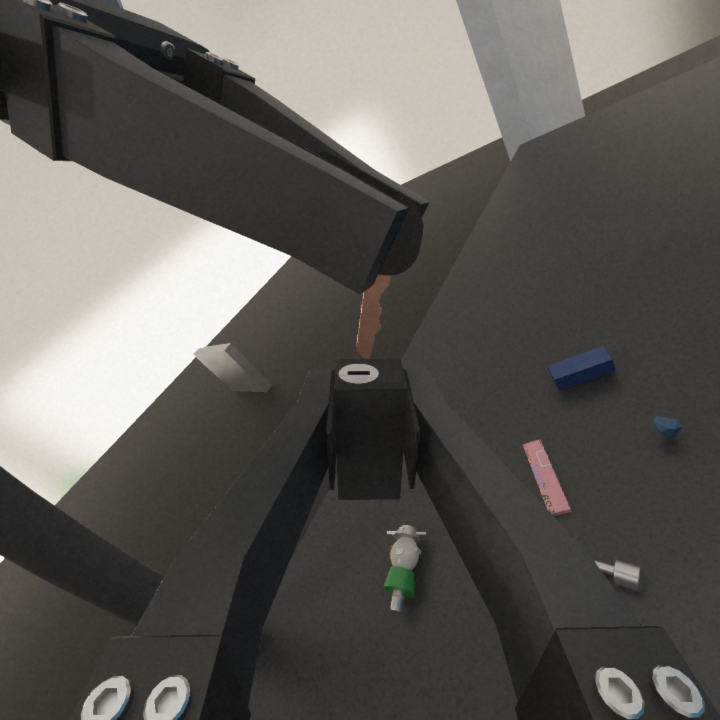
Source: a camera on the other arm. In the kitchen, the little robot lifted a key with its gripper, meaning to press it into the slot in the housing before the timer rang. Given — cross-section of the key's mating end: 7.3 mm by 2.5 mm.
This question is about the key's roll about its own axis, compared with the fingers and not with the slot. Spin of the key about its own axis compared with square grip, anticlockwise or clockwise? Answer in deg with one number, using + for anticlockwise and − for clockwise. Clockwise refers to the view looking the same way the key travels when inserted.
26.4

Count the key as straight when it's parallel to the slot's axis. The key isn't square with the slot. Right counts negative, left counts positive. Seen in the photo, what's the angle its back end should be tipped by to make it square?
7.3°

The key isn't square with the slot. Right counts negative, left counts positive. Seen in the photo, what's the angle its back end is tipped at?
-7.3°

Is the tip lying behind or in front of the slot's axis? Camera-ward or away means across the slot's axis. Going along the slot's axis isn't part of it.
Behind

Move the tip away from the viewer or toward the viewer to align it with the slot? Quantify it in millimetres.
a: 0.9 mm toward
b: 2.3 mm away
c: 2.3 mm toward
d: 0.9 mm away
c

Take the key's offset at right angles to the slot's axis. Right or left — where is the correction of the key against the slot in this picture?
Left

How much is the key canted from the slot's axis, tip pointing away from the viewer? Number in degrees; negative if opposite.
-0.1

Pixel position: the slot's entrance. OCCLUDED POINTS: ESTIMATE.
(358, 373)

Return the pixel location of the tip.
(366, 356)

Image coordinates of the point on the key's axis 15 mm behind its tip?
(372, 314)

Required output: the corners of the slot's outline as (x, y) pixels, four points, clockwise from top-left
(347, 371), (369, 371), (370, 375), (347, 375)

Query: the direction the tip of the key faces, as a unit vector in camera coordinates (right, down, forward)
[-0.13, 0.88, 0.46]

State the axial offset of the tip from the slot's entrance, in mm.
5.1

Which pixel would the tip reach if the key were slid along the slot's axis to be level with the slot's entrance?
(365, 369)

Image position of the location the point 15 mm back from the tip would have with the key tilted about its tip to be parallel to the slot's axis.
(366, 314)
